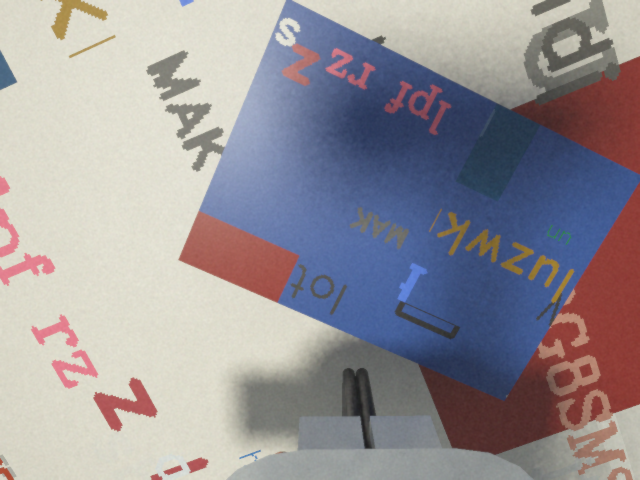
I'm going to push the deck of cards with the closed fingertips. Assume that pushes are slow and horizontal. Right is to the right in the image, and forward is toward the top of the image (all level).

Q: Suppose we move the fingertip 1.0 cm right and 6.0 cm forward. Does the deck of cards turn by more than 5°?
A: No
